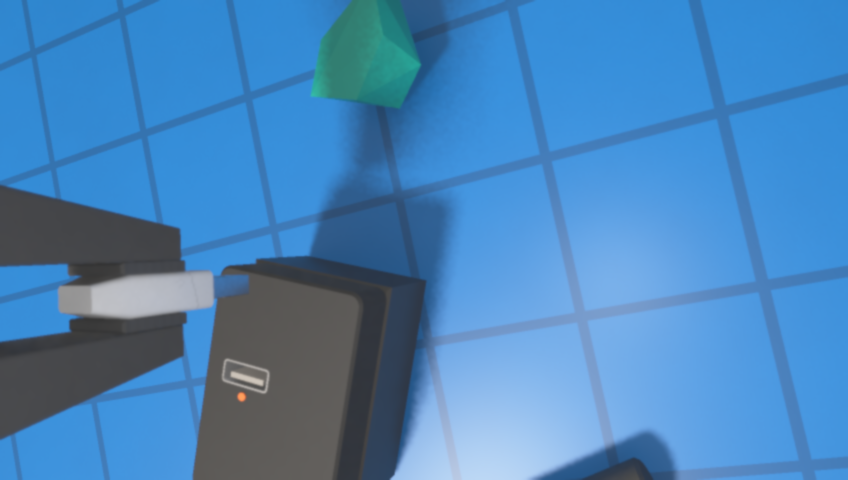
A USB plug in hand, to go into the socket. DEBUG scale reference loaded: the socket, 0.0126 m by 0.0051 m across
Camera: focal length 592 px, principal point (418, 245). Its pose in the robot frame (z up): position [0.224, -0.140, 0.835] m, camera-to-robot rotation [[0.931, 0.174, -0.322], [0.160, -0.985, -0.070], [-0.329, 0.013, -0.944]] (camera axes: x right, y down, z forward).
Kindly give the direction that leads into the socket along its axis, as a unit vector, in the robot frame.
[0.00, 0.00, -1.00]
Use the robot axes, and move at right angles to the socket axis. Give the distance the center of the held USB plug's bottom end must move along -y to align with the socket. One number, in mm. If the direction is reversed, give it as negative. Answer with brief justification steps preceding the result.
Move toward the bottom of the picture ≈ 22.2 mm, along [0.41, -0.91, 0.00]
Move to the far side ≈ 8.1 mm, along [-0.91, -0.41, 0.00]
y: 22.2 × -0.91 + 8.1 × -0.41 = -23.5 mm
Final answer: 23.5
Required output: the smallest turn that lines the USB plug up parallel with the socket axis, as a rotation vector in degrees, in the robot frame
[-1, 6, 0]
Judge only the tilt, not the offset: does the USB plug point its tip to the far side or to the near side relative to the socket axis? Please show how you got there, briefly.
Tip at (229, 284)
30 mm back along its center line: (115, 295)
If it were straight, that would be at (127, 296)
The difference has a component of 11.7 px to the far side
At about 4.2 px/mm, that's 11.7 / 4.2 = 2.8 mm
Its back end leans asin(2.8 / 30) = 5° that way, so its tip points to the near side
Final answer: near side
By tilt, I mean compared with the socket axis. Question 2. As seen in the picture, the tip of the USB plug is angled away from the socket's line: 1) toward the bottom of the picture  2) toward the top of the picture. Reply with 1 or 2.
1
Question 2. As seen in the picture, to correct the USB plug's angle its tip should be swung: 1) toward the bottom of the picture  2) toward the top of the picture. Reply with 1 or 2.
2
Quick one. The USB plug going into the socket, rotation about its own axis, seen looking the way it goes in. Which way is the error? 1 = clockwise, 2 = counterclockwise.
2
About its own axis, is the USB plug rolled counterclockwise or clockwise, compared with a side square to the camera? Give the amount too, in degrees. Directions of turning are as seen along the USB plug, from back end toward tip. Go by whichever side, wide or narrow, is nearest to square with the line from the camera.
clockwise, 4 degrees
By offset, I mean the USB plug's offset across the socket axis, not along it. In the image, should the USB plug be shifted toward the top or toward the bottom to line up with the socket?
Toward the bottom
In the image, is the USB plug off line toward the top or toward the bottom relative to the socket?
Toward the top
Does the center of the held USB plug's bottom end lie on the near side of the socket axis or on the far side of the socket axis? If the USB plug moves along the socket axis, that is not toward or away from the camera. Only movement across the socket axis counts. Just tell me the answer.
near side
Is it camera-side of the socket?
Yes.
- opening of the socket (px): (245, 375)
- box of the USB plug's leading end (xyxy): [209, 274, 249, 294]
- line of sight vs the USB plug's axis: 43 degrees
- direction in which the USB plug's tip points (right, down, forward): [0.42, -0.01, 0.91]
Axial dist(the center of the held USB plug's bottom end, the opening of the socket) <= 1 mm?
no
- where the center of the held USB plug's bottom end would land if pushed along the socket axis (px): (253, 281)
